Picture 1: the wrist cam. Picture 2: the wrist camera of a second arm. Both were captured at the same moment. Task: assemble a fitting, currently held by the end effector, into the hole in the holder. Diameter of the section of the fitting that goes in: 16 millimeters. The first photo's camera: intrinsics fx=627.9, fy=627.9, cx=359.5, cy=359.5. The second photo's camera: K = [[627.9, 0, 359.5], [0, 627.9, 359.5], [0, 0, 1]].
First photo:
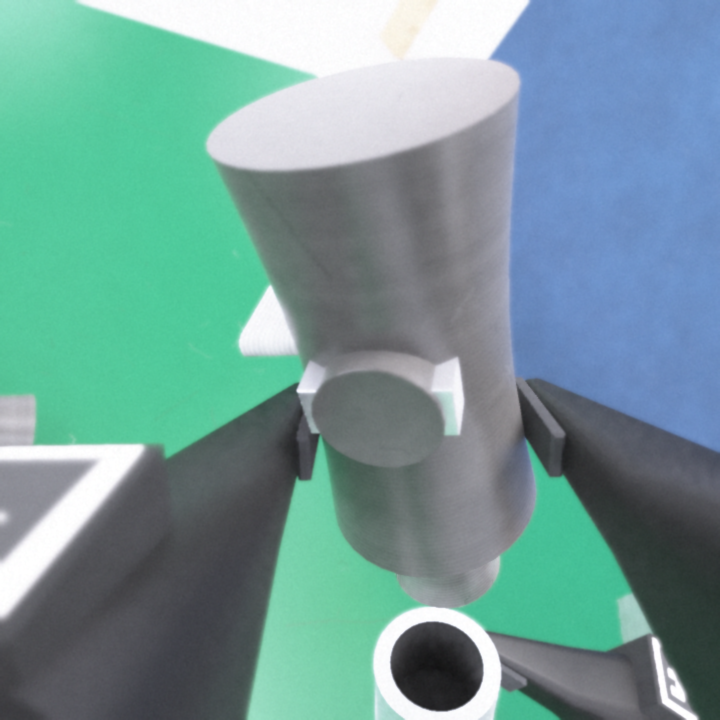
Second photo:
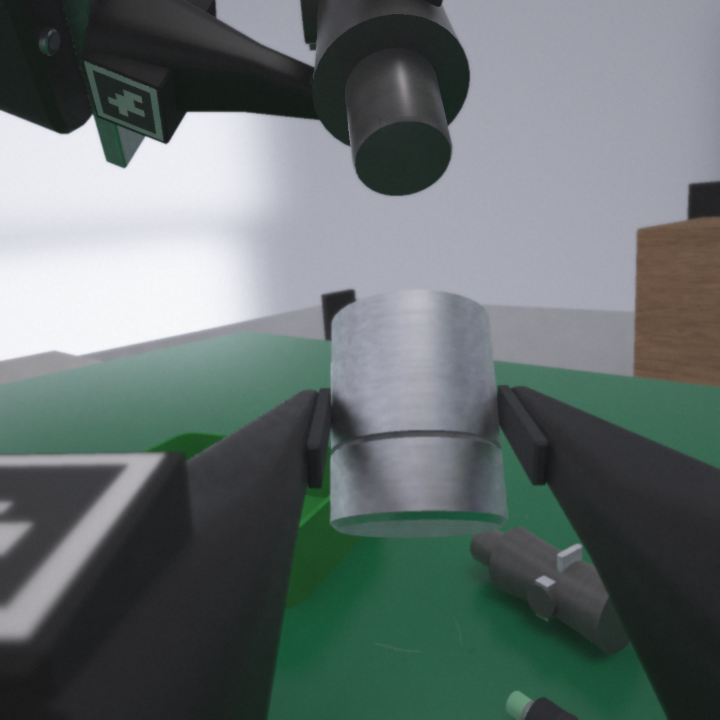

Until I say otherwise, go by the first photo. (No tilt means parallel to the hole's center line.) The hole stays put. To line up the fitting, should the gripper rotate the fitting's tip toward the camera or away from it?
Rotate the tip 4° toward the camera.
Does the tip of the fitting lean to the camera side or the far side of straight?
It leans to the far side, by 4°.
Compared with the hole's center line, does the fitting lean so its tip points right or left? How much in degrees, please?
right, 9°
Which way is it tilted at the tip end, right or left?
right
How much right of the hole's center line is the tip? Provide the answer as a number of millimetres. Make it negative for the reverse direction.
0.2
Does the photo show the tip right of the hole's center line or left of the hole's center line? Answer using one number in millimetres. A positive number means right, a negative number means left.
0.2
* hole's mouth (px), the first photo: [436, 663]
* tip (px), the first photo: [446, 562]
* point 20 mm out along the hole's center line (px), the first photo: [442, 596]
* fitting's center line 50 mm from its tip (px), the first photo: [392, 280]
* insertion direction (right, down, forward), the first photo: [0.03, 0.82, 0.58]
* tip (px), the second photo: [402, 161]
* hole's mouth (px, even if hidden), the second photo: [409, 326]
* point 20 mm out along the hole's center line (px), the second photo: [404, 207]
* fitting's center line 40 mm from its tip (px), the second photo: [377, 13]
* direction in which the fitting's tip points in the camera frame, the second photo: [0.08, 0.86, -0.50]
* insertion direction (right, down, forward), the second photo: [0.01, 0.93, -0.36]
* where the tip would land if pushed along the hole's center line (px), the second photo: [410, 325]
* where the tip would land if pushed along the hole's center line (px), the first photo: [437, 663]
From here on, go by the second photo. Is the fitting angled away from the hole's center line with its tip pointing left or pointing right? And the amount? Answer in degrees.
right, 5°
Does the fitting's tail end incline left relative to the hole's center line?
yes
